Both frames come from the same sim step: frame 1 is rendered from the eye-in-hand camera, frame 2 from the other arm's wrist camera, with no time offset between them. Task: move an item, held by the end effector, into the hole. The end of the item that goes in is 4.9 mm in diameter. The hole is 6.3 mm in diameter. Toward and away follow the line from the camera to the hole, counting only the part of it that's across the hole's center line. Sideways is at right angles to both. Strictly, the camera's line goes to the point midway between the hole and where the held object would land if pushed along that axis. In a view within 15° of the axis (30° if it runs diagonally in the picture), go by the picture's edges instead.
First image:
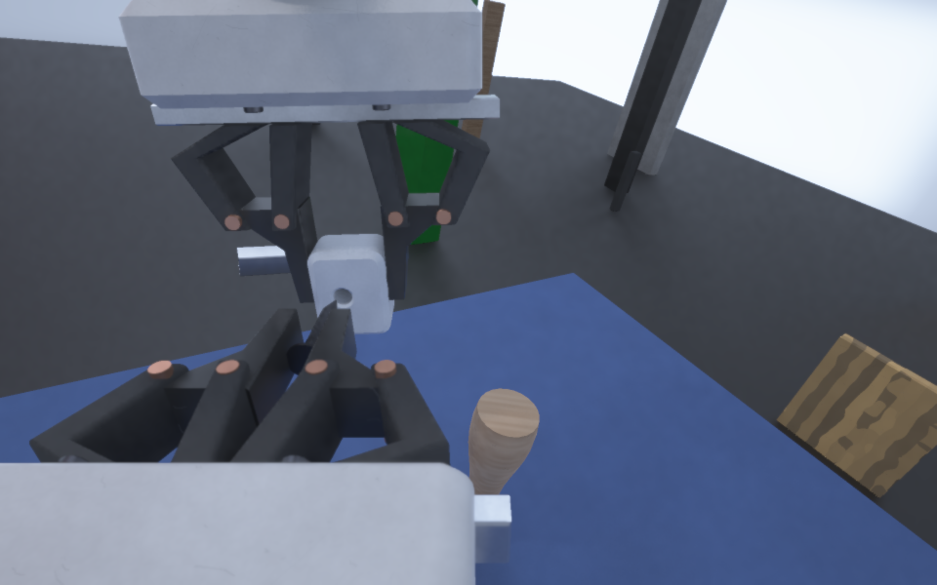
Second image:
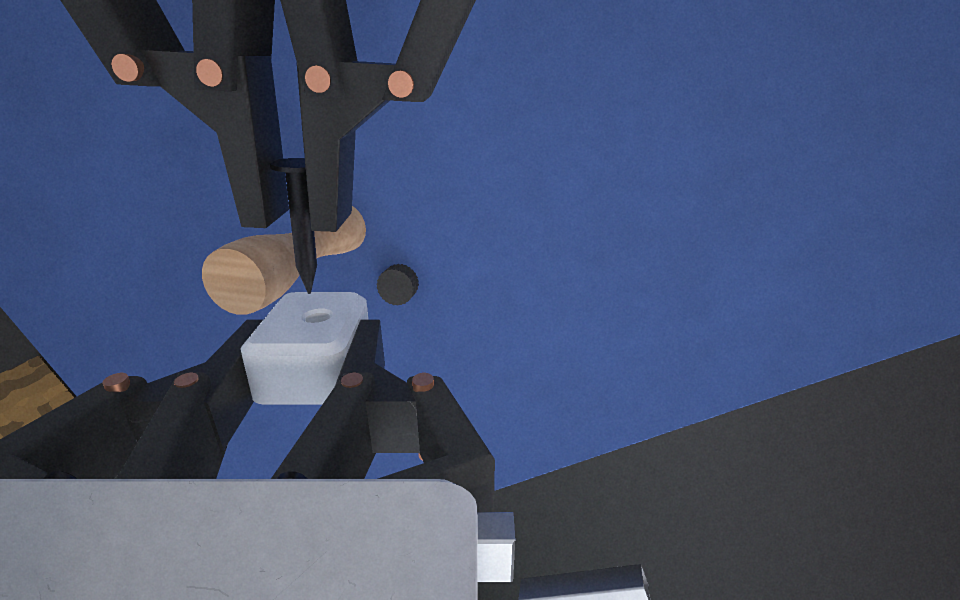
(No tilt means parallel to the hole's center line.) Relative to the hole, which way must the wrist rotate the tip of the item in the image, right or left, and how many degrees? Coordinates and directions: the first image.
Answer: Left, 2.8 degrees
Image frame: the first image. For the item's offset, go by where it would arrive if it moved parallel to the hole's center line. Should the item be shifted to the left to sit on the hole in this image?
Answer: No
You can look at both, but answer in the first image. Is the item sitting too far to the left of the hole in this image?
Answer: Yes
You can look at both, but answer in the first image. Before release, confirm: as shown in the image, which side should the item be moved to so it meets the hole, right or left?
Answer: Right
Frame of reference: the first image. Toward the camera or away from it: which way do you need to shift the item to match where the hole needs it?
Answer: Away
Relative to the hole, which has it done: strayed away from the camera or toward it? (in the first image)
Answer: toward
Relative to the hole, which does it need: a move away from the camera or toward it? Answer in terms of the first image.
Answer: away
